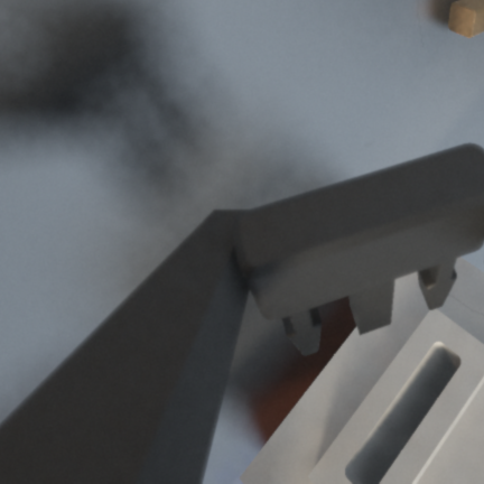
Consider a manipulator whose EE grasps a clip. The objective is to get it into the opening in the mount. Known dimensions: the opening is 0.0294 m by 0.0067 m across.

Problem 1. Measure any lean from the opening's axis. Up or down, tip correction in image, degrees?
Down 3°

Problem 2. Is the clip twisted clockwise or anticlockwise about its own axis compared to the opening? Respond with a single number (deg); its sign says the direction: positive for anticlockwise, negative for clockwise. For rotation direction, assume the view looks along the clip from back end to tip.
-30

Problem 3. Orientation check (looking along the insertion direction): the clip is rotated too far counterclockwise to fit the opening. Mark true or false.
False

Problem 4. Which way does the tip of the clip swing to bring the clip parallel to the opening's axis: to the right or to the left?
Right

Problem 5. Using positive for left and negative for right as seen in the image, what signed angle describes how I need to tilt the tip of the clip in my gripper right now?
-16°

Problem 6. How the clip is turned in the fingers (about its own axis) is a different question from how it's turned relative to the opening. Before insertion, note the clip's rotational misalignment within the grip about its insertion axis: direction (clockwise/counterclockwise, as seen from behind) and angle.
Counterclockwise, 19°

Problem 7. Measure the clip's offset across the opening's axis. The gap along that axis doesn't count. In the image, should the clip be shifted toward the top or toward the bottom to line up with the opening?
Toward the bottom

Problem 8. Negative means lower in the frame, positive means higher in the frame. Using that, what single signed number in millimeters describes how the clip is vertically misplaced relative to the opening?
+10.5 mm

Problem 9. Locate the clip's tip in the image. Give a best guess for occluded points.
(370, 315)

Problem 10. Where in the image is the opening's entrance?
(404, 414)

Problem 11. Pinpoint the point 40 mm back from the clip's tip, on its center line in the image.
(370, 213)

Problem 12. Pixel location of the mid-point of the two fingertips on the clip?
(369, 237)

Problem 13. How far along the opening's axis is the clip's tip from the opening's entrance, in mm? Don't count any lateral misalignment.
24.0 mm

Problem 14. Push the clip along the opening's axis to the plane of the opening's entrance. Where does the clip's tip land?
(403, 356)

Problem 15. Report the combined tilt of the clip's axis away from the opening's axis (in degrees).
16°
